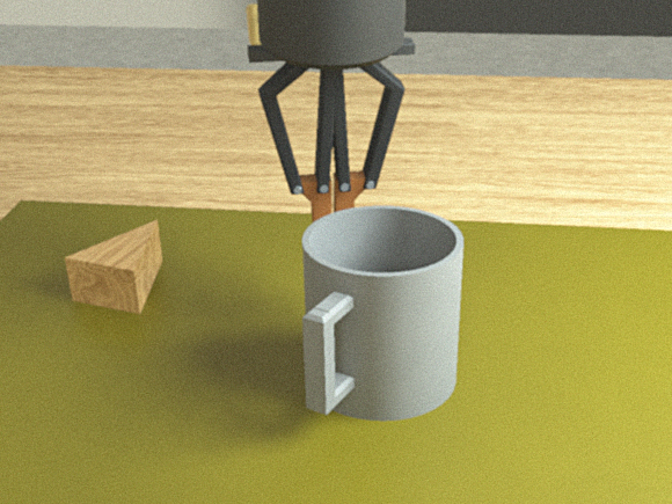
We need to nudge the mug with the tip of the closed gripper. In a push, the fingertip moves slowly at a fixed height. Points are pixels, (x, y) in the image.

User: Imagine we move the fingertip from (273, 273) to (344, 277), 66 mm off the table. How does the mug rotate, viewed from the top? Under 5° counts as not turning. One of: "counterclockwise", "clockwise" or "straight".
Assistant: straight

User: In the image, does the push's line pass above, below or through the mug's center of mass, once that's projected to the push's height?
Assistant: Through it

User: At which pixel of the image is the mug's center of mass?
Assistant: (377, 326)

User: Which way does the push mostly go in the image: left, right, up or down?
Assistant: right
